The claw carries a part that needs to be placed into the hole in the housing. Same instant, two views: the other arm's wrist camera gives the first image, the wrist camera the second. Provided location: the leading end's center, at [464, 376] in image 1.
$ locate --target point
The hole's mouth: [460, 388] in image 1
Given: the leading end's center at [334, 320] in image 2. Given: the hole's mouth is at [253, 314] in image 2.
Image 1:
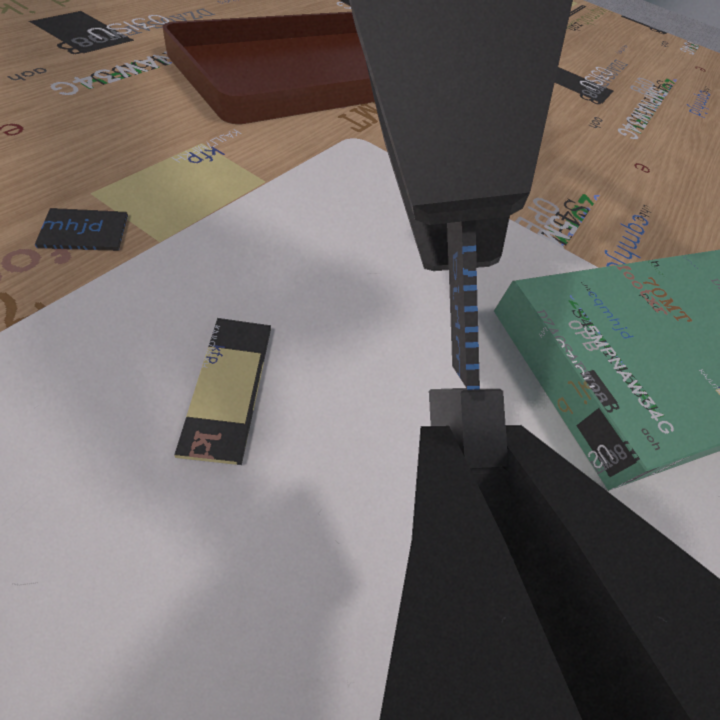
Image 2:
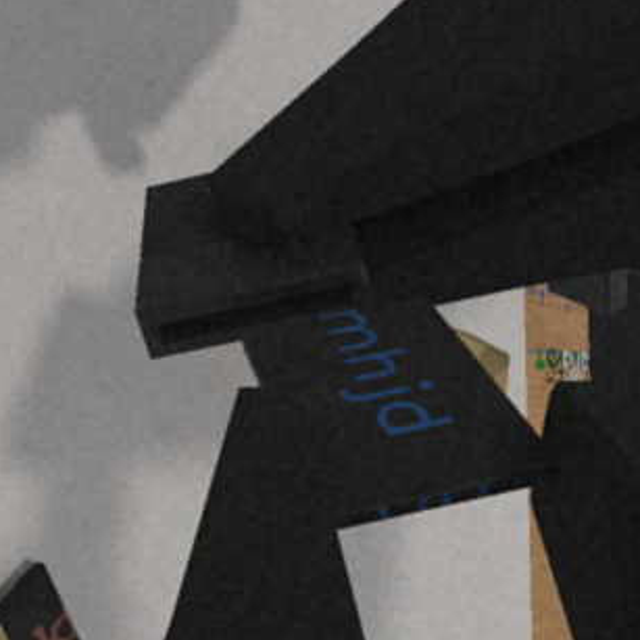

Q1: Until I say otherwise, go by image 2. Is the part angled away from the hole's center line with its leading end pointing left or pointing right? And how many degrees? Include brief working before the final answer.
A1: Leading end at [334, 320]
30 mm back along its center line: [436, 485]
If it were straight, that would be at [377, 495]
The difference has a component of 60.3 px right
At about 10.49 px/mm, that's 60.3 / 10.49 = 5.7 mm
Its tail end leans asin(5.7 / 30) = 11° that way, so its leading end points left
So: Left, 11°

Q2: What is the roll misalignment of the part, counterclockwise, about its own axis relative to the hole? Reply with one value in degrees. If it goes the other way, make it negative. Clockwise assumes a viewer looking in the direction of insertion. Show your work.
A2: Across its leading end, its midline runs from [241, 338] to [425, 302]
Matched to the hole, that would run from [243, 350] to [424, 290]
So it's rolled about 9° clockwise
So: -9

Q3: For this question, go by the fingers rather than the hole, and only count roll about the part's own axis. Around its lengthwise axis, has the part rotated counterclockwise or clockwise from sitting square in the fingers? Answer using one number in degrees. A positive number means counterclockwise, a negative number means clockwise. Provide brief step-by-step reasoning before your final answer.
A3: Across its leading end, its midline runs from [241, 338] to [425, 302]
Square in the fingers, that would run from [241, 332] to [424, 308]
So it's rolled about 4° counterclockwise
So: 4

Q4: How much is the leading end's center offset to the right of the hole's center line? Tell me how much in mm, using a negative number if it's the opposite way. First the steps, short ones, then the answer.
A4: Leading end at [334, 320], hole at [253, 314]
Gap along the axis ≈ 2.4 mm
Pushed straight in, it lands at [331, 309]
Its miss has a component of 77.7 px right
Scale that way ≈ 7.87 px/mm
Offset = 77.7 / 7.87 = 9.9 mm
So: 9.9
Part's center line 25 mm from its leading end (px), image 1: [459, 243]
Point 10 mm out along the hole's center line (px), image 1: [457, 342]
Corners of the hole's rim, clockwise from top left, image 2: [156, 325], [348, 283], [353, 304], [162, 344]
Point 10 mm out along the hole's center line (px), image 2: [259, 362]
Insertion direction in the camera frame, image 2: [0.01, -0.50, 0.87]
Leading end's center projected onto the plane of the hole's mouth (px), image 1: [464, 389]

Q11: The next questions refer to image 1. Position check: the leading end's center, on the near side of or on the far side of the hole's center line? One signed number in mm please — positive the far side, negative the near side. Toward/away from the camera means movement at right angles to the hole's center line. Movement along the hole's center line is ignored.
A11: -9.9
